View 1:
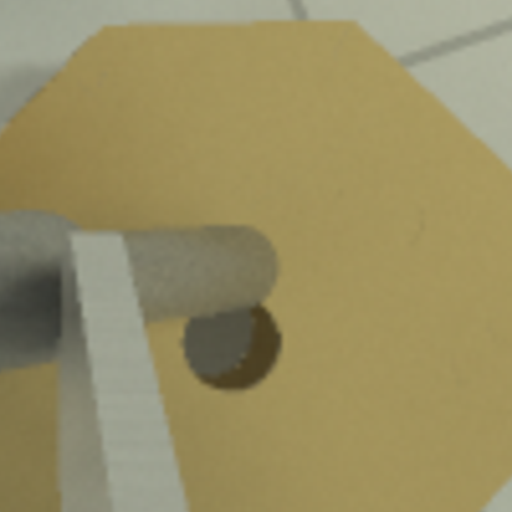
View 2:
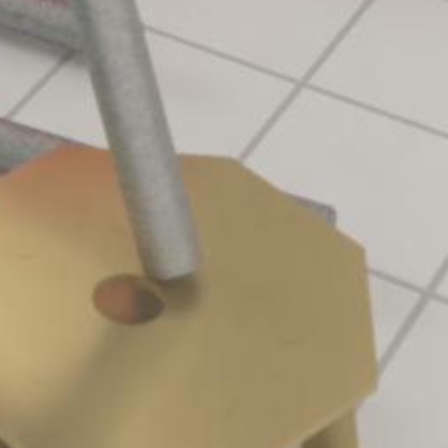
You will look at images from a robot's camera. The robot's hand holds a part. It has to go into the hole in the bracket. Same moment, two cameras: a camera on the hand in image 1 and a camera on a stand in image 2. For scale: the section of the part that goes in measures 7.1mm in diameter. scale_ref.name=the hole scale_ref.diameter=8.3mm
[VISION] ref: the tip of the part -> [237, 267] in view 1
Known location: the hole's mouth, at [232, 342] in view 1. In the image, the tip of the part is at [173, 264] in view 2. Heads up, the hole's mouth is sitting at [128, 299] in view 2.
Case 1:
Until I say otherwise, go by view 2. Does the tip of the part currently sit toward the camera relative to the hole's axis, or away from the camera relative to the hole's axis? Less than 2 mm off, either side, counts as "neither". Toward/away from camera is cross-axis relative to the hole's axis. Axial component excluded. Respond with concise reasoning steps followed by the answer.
Tip at [173, 264], hole at [128, 299]
Gap along the axis ≈ 1.7 mm
Pushed straight in, it lands at [172, 276]
Its miss has a component of 27.2 px away from the camera
Scale that way ≈ 6.05 px/mm
Offset = 27.2 / 6.05 = 4.5 mm
Answer: Away

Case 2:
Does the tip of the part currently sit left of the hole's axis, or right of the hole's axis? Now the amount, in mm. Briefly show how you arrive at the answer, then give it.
Tip at [173, 264], hole at [128, 299]
Gap along the axis ≈ 1.7 mm
Pushed straight in, it lands at [172, 276]
Its miss has a component of 41.4 px right
Scale that way ≈ 8.93 px/mm
Offset = 41.4 / 8.93 = 4.6 mm
Answer: 4.6 mm right

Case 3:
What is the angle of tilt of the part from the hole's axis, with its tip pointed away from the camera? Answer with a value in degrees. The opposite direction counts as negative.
-19

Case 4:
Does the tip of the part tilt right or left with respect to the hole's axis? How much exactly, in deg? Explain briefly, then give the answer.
Tip at [173, 264]
20 mm back along its center line: [129, 101]
If it were straight, that would be at [186, 127]
The difference has a component of 59.5 px left
At about 9.2 px/mm, that's 59.5 / 9.2 = 6.5 mm
Its tail end leans asin(6.5 / 20) = 19° that way, so its tip points right
Answer: 19° right
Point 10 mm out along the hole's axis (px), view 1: [249, 351]
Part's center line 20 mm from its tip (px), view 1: [153, 275]
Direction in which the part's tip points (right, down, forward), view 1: [0.46, 0.04, 0.88]
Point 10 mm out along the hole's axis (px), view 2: [134, 232]
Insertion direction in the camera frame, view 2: [0.00, 0.82, 0.57]
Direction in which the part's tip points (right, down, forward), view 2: [0.27, 0.94, 0.22]
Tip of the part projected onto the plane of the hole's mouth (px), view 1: [235, 266]
